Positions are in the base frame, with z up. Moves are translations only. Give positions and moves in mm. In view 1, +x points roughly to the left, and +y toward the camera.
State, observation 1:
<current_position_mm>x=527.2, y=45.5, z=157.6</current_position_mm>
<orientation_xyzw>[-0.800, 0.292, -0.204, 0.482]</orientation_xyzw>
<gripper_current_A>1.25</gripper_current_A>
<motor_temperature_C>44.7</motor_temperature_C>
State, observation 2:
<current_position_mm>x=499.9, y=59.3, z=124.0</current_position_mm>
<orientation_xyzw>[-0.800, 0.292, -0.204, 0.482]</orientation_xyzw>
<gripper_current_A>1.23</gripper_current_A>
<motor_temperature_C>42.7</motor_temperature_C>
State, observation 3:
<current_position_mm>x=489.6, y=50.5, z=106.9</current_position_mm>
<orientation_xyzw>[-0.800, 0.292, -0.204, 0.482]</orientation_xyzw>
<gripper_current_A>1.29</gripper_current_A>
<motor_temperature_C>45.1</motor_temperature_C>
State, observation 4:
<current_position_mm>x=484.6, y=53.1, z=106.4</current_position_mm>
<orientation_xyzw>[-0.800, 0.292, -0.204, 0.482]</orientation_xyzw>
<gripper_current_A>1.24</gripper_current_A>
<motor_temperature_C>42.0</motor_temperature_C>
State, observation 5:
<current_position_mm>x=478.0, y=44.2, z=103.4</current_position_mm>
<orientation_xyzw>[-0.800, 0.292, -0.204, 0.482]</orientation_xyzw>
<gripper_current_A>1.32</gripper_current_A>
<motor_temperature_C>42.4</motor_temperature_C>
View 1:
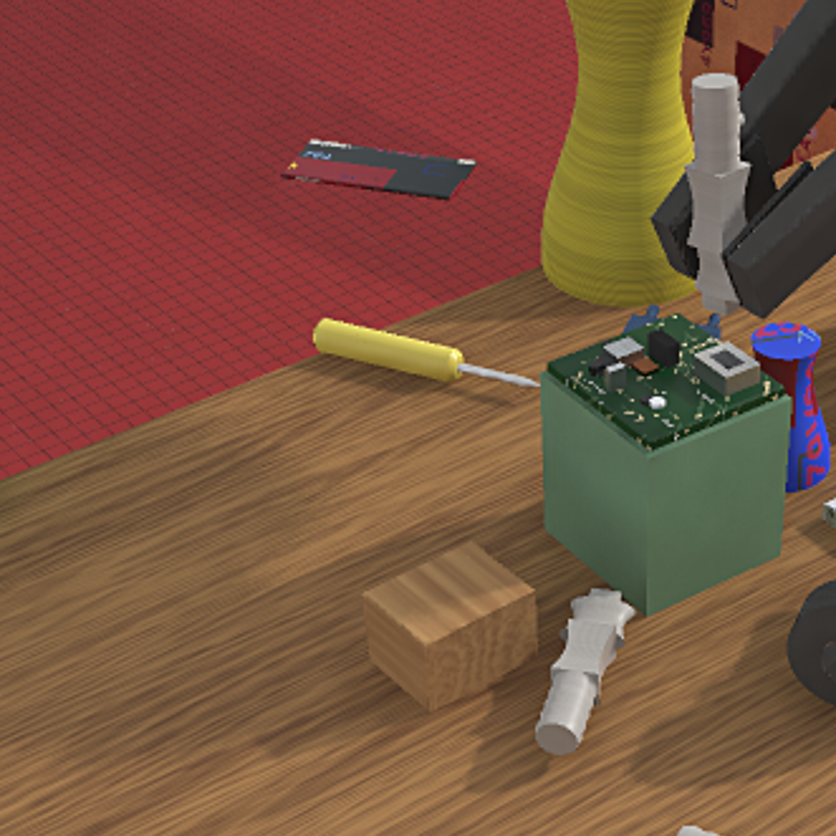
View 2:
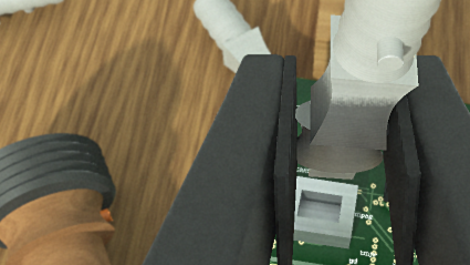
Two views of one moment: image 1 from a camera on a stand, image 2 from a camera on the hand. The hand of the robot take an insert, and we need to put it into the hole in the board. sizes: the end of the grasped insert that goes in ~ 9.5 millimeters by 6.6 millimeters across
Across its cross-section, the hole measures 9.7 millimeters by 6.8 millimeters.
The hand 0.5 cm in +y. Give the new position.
x=478.0, y=49.2, z=103.4

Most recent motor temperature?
42.4 C

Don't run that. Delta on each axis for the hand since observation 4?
x=-6.6, y=-8.9, z=-3.0
